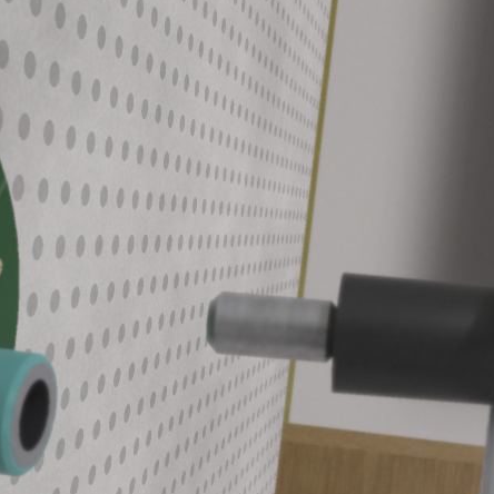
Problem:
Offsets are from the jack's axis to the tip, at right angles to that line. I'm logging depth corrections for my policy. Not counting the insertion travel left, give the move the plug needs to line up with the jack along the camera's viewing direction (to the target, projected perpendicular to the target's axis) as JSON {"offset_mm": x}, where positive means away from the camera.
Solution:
{"offset_mm": -2}

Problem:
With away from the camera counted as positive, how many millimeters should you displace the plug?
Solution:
-2 mm

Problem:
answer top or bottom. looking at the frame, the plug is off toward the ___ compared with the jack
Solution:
top

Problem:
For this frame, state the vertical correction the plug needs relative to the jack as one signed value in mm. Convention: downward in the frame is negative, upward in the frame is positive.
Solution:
-10 mm

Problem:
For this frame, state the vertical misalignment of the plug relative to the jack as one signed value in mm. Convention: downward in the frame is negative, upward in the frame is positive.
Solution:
+10 mm

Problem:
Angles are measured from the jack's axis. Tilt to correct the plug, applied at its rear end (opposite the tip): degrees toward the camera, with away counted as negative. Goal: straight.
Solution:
3°

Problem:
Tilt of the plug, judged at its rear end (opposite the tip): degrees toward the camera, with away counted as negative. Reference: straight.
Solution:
-3°

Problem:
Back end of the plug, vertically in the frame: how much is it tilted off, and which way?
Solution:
2°, up

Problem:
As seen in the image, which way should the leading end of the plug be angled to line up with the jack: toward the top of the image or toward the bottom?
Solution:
top
